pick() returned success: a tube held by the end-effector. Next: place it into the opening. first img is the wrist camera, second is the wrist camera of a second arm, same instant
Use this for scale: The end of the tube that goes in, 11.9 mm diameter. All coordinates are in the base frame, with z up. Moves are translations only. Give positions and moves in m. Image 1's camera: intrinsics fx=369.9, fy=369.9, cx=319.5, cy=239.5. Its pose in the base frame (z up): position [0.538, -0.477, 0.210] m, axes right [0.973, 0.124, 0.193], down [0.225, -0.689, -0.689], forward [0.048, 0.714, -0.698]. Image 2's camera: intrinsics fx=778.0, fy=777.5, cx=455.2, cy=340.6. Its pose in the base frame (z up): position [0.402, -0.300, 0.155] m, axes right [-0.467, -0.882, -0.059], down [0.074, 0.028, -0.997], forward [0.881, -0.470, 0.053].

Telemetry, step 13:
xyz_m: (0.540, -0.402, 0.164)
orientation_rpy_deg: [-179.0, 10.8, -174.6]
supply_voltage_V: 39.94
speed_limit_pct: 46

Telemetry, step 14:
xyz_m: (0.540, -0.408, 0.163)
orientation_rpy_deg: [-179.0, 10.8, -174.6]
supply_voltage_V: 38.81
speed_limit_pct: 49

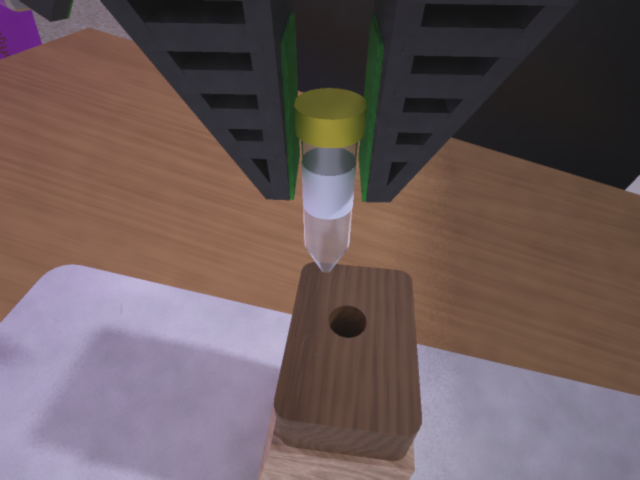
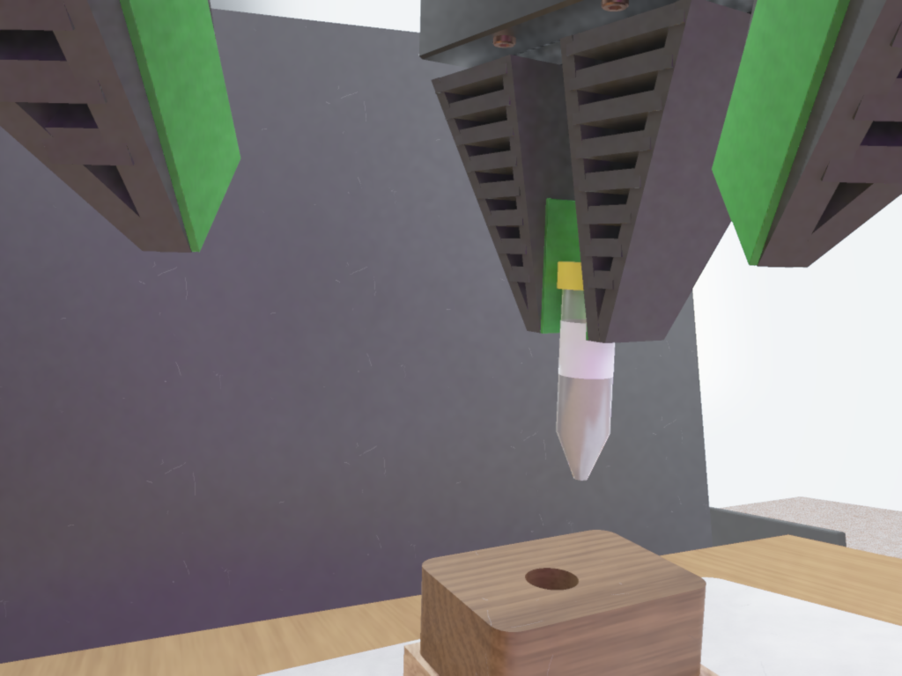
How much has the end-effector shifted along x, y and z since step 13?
(0.000, -0.006, -0.001)
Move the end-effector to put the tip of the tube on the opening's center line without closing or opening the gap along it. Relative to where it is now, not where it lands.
(0.008, 0.001, 0.001)
